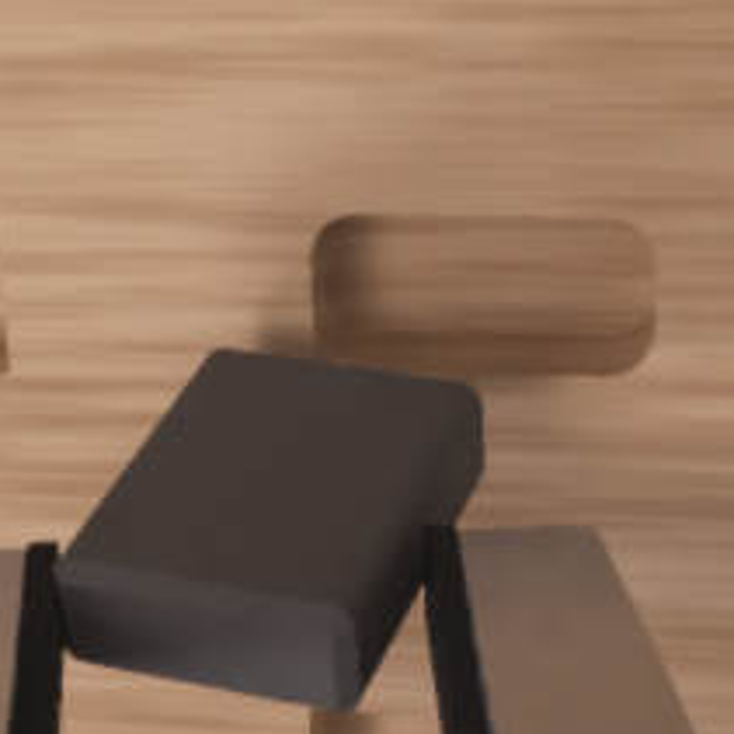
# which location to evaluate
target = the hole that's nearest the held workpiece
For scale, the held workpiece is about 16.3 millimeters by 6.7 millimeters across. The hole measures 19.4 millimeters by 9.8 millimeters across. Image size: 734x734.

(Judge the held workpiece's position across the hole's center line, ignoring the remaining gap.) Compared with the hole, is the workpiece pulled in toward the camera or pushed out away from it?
Pushed out

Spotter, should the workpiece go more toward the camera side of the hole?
Yes

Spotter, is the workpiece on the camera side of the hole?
No

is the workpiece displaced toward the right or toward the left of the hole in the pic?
toward the left

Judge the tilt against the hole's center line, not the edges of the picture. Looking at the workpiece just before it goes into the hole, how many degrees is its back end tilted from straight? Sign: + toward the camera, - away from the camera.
-10°

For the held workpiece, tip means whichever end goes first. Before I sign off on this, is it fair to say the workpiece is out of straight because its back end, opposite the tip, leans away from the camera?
Yes

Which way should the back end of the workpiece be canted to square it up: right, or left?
It should be canted right.

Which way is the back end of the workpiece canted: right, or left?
It's canted left.

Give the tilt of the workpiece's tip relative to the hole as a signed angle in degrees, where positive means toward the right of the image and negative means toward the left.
+11°
